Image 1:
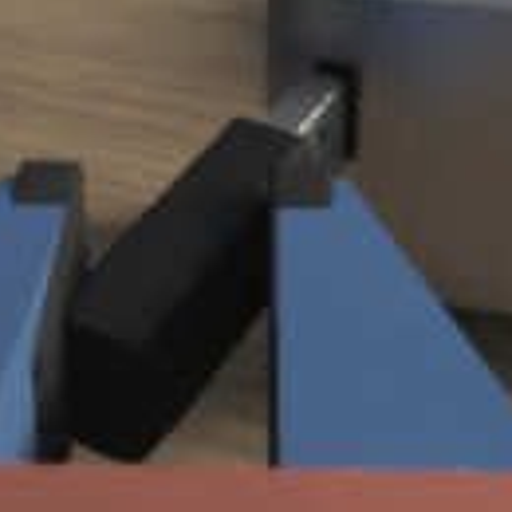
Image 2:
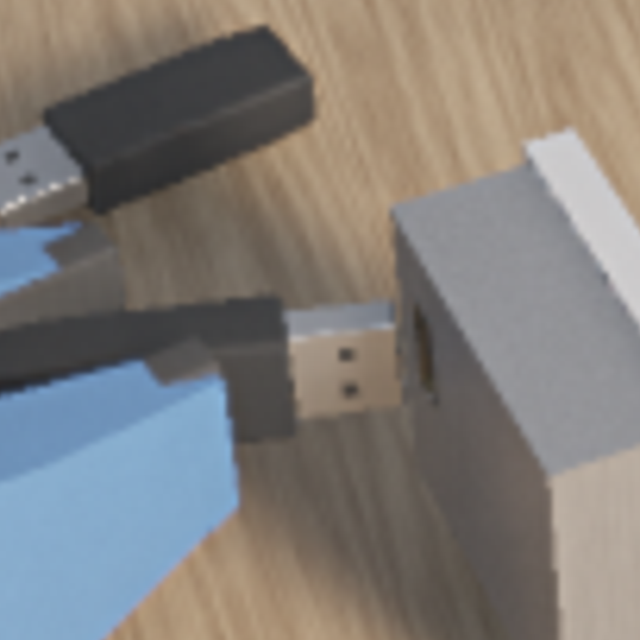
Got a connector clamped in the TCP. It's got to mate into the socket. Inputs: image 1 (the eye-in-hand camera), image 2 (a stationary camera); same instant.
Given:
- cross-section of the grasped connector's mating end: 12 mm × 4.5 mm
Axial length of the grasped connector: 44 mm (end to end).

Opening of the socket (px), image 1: x=336, y=111
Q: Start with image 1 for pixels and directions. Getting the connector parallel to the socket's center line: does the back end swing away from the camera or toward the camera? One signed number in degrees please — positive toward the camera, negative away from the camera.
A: 3.9
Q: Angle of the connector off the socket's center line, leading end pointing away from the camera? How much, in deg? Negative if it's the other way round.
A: -3.9
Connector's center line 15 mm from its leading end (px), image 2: x=263, y=368
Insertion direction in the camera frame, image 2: [0.90, -0.27, 0.35]
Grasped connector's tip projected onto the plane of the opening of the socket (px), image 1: x=327, y=108
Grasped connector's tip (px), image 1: x=324, y=121
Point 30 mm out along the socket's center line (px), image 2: x=164, y=437
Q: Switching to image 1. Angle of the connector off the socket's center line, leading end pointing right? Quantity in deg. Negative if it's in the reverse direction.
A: 17.0
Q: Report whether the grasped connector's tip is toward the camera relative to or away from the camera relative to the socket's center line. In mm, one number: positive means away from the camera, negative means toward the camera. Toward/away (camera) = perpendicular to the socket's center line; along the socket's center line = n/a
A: 0
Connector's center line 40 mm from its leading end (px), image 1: x=120, y=363
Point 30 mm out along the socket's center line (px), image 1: x=291, y=297
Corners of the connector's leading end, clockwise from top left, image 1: x=306, y=69, x=344, y=80, x=342, y=173, x=305, y=161
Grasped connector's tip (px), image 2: x=399, y=352
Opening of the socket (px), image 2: x=425, y=353
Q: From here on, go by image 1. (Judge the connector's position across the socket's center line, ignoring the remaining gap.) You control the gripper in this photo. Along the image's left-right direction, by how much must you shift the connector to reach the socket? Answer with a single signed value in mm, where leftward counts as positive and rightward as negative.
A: -1 mm
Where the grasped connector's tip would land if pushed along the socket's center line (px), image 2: x=421, y=345
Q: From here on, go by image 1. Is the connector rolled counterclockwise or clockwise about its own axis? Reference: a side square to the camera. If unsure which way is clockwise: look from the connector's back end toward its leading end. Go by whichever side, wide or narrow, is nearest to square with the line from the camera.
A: Counterclockwise
